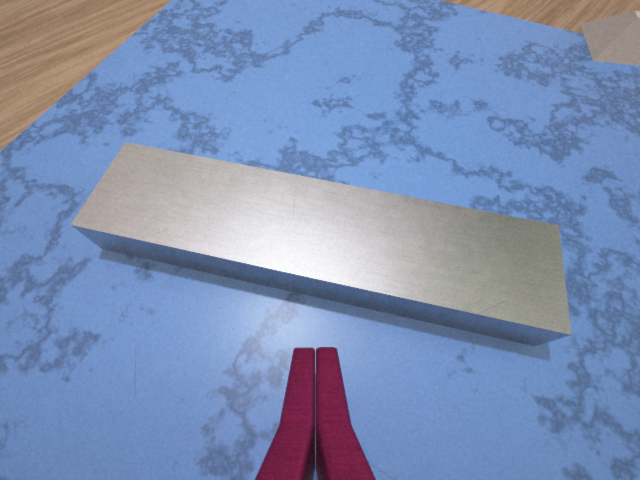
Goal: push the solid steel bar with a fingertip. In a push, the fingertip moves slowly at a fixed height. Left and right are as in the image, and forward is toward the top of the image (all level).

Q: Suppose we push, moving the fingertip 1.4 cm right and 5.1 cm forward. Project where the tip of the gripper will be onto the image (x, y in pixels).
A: (350, 237)

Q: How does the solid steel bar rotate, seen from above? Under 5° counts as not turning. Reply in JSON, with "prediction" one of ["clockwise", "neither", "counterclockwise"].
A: {"prediction": "counterclockwise"}

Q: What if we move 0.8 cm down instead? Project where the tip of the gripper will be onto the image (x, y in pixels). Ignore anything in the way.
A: (315, 373)

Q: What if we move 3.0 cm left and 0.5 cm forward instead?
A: (226, 355)
